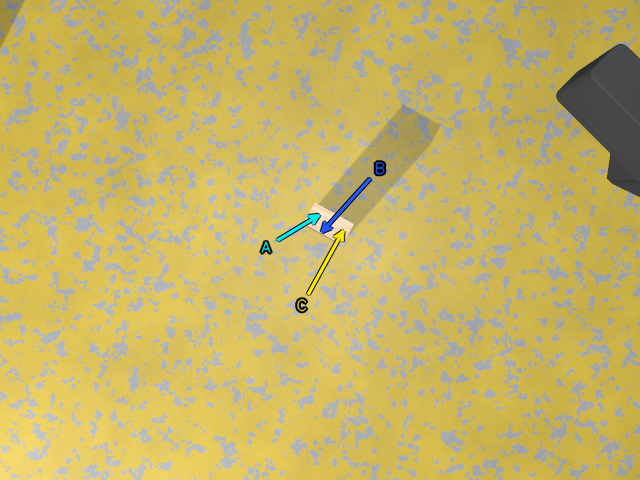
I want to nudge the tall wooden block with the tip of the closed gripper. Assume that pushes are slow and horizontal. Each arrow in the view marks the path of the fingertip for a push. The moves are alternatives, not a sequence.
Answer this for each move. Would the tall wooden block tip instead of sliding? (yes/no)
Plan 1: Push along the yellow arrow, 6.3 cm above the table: yes
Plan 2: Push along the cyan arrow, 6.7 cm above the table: yes
